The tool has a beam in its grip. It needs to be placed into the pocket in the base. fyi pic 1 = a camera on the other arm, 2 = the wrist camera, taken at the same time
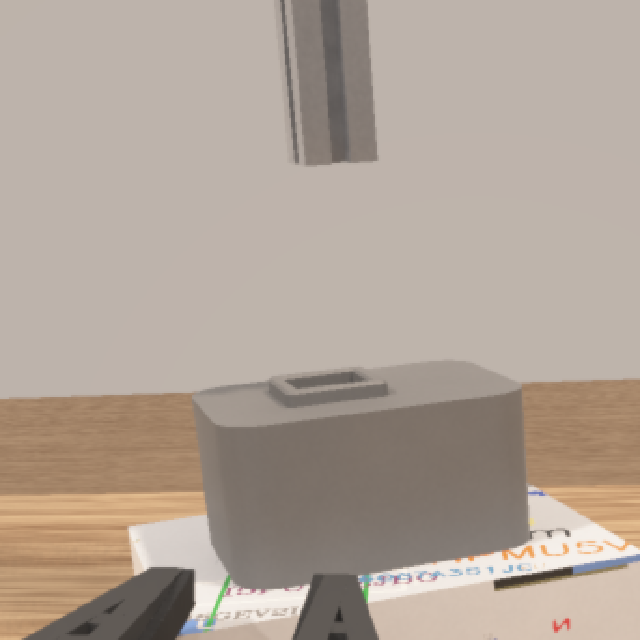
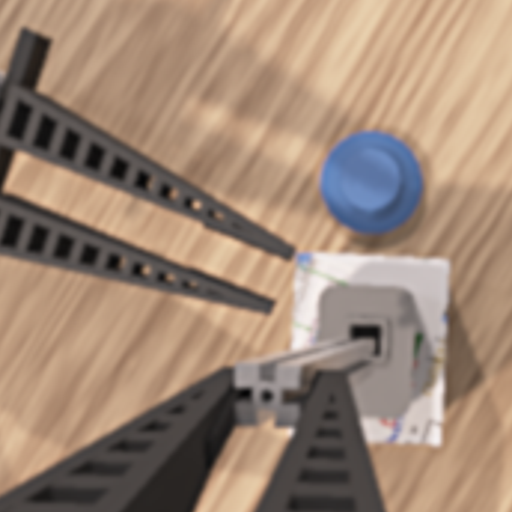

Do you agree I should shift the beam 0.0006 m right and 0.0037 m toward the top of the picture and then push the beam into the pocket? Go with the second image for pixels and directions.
Not yet. Tilt the beam's tail end 2.2° right, pivoting on its leading end. Then make that move, and push it straight in.
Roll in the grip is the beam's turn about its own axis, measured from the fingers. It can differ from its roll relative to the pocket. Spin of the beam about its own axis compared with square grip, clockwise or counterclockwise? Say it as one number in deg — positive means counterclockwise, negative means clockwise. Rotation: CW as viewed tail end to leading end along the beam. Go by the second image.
0.0
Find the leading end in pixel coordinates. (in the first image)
(332, 161)
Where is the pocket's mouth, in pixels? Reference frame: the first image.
(326, 378)
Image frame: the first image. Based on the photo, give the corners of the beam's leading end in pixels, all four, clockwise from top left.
(288, 162), (357, 158), (377, 161), (305, 165)
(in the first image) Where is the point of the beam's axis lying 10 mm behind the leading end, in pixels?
(326, 84)
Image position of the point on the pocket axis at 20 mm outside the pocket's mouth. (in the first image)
(312, 235)
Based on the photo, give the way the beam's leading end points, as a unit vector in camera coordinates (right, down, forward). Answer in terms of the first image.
[0.04, 0.94, 0.35]
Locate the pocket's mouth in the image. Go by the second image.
(365, 340)
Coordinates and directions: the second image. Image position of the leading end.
(357, 355)
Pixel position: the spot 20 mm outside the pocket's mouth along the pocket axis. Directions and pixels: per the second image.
(361, 342)
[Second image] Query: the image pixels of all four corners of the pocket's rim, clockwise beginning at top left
(350, 323), (382, 325), (380, 357), (349, 355)
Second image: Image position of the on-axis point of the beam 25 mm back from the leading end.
(347, 360)
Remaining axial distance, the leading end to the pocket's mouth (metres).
0.0295 m
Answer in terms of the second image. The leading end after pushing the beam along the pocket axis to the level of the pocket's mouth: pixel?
(363, 351)
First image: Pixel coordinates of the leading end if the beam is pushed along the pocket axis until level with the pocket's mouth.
(351, 375)
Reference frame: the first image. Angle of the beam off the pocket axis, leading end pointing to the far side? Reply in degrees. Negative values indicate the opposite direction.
2.1
